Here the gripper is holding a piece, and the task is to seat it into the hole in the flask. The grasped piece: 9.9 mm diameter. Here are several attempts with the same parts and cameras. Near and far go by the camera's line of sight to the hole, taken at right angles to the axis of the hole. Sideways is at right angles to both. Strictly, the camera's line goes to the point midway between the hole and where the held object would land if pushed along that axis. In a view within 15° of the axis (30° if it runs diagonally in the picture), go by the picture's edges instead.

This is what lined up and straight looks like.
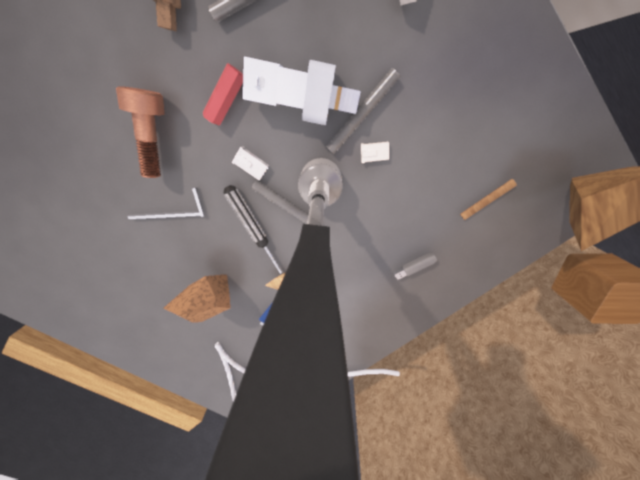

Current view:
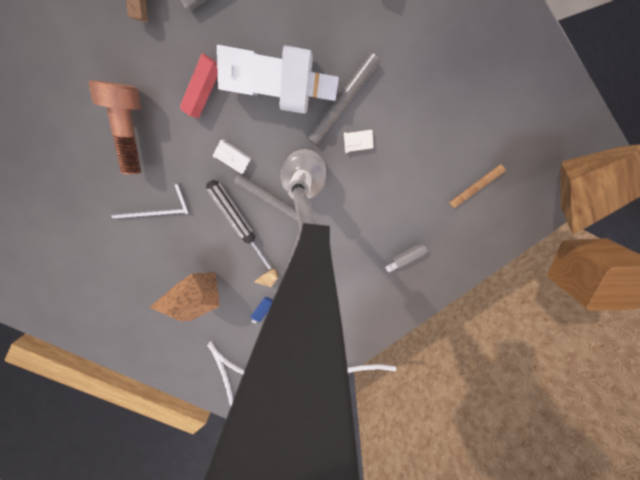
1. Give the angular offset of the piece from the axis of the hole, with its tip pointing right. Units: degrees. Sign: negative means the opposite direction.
-14

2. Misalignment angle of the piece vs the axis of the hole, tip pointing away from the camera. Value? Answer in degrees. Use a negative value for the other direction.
-2
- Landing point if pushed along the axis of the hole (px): (300, 190)
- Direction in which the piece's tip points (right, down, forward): [-0.20, -0.56, 0.80]
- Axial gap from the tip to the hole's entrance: 7.7 mm

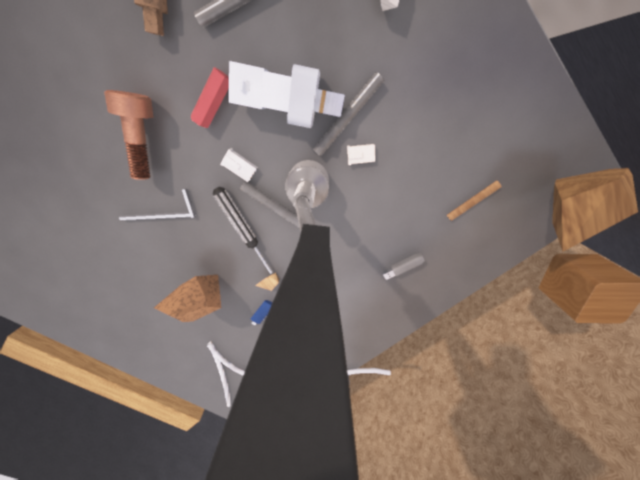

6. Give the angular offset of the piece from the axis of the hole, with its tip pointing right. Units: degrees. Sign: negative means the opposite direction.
-11

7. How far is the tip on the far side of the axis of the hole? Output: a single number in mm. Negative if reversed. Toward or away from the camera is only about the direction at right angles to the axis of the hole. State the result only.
-3.9
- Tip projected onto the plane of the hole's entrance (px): (303, 197)
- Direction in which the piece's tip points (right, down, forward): [-0.19, -0.48, 0.86]
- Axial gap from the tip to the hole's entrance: 11.4 mm

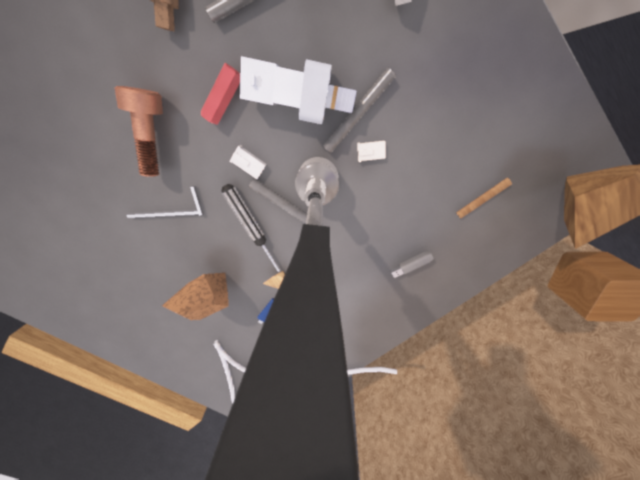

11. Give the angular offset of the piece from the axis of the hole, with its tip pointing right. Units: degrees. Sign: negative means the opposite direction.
-1

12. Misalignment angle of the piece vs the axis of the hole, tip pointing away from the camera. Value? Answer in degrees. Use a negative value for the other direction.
0

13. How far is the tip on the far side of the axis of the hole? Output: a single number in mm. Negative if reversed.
0.4
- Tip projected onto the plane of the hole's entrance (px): (316, 199)
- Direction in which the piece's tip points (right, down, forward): [-0.01, -0.46, 0.89]
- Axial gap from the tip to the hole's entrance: 10.0 mm

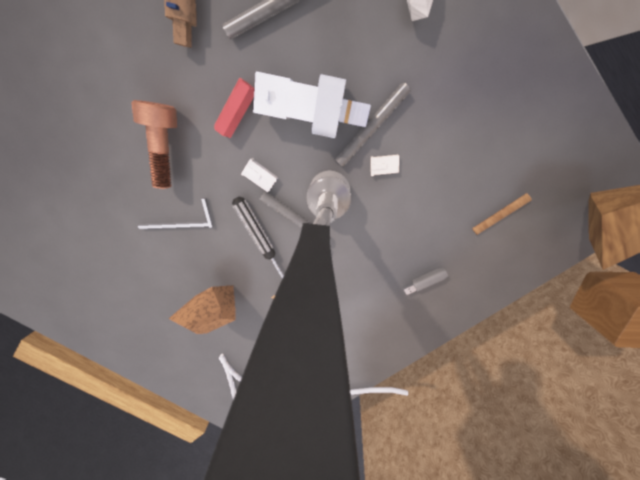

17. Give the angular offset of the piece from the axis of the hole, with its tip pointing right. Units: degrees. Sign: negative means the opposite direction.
5

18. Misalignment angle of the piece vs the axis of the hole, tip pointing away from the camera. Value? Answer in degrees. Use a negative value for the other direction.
4

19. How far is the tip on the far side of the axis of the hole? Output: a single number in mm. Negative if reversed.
0.1
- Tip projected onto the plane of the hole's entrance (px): (326, 213)
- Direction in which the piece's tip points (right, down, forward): [0.12, -0.35, 0.93]
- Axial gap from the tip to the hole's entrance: 0.7 mm

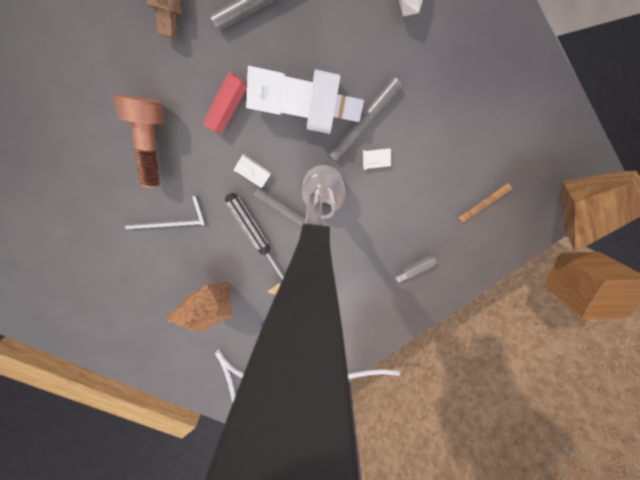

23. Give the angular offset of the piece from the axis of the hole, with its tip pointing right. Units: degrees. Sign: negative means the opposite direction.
0

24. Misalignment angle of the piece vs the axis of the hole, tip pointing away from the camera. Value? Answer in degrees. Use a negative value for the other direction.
-3

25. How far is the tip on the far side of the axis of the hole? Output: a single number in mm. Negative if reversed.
-9.9
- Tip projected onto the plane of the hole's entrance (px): (314, 196)
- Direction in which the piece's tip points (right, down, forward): [-0.03, -0.51, 0.86]
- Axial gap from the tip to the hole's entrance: 5.3 mm

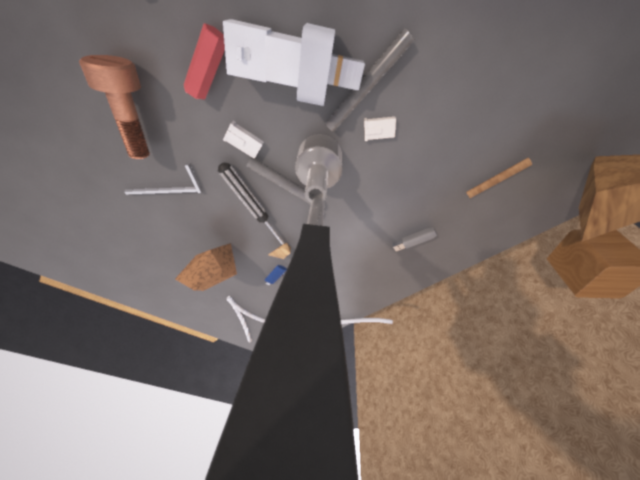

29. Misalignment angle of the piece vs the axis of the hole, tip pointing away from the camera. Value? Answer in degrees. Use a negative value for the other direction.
16

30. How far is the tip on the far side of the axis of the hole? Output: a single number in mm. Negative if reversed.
5.1
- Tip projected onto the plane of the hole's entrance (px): (318, 200)
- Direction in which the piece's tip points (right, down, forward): [0.01, -0.46, 0.89]
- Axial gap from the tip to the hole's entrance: 3.6 mm

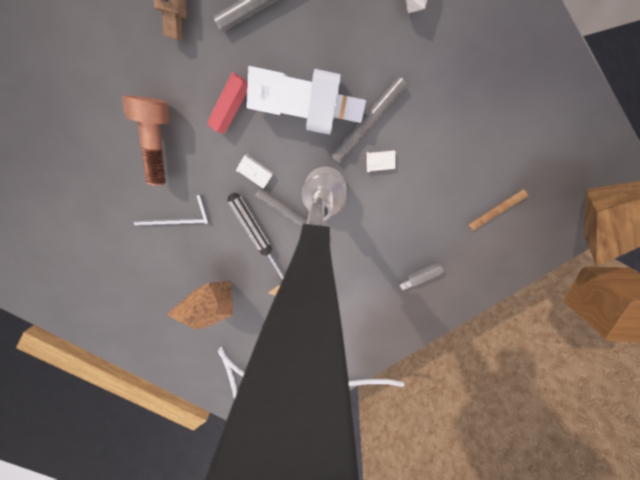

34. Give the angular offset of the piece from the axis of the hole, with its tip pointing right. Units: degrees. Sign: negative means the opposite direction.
-2

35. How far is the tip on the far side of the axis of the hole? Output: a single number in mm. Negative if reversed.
-5.4
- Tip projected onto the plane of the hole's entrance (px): (317, 203)
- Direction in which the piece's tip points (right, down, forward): [0.01, -0.46, 0.89]
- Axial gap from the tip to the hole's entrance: 0.3 mm
